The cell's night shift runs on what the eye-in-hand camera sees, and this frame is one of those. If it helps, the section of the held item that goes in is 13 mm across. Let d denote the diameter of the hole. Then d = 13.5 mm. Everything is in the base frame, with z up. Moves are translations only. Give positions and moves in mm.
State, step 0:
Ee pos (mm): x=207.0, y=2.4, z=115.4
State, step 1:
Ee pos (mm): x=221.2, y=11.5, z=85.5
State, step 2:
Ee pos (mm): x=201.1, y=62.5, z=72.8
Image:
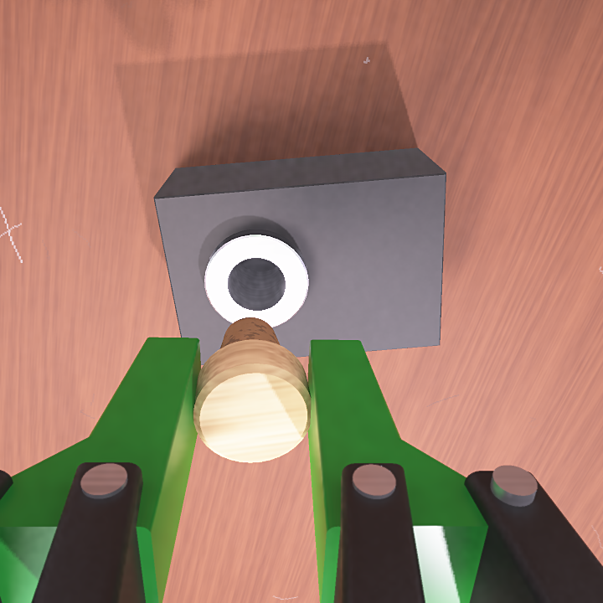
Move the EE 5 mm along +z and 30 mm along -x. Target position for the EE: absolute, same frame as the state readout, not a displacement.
x=171.1, y=62.5, z=77.8
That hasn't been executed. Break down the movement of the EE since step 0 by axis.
x=-5.9, y=60.1, z=-42.6
